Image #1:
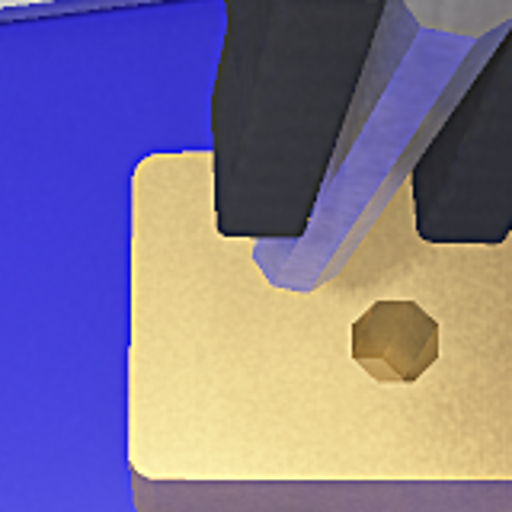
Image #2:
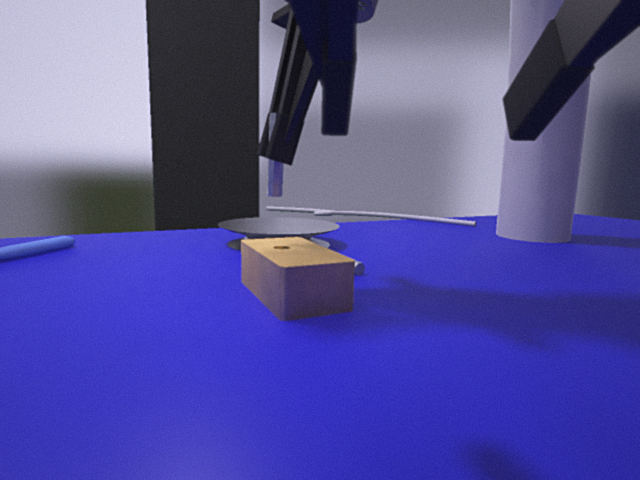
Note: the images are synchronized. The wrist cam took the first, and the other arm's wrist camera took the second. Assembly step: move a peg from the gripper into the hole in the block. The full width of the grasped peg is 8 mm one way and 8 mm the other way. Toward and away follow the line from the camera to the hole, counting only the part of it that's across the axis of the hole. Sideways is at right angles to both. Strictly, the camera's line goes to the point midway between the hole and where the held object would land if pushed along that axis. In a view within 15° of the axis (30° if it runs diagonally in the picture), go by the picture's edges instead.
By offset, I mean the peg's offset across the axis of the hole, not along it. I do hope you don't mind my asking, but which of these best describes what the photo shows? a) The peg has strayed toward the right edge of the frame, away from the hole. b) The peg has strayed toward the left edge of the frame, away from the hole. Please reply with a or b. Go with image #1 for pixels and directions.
b
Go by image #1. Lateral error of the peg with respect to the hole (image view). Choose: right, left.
Left
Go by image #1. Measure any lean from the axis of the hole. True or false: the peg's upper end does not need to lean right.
true
